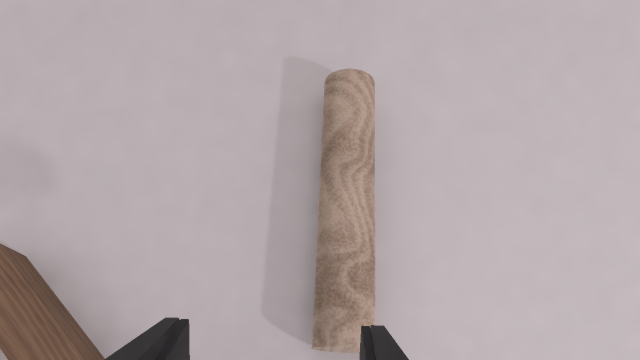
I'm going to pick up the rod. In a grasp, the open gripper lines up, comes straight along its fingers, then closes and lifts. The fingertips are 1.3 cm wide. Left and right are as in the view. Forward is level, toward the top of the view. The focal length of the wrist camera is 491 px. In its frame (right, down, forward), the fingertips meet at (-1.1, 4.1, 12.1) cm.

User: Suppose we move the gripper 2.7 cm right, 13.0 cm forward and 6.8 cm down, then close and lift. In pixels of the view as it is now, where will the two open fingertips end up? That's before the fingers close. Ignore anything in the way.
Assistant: (308, 74) and (395, 78)

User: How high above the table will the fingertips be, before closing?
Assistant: 4.1 cm

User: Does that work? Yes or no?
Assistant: No

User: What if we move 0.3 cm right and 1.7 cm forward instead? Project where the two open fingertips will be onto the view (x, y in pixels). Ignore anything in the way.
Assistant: (209, 274) and (370, 280)
